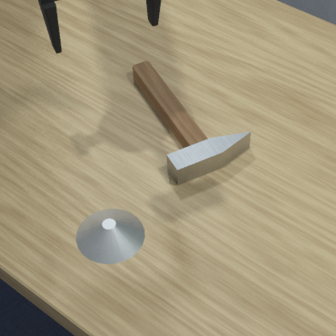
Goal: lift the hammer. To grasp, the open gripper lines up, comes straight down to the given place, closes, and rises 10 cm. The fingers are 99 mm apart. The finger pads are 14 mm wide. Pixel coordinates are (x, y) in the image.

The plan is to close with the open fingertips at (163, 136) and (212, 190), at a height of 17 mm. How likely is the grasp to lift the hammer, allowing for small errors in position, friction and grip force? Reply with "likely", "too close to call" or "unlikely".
likely
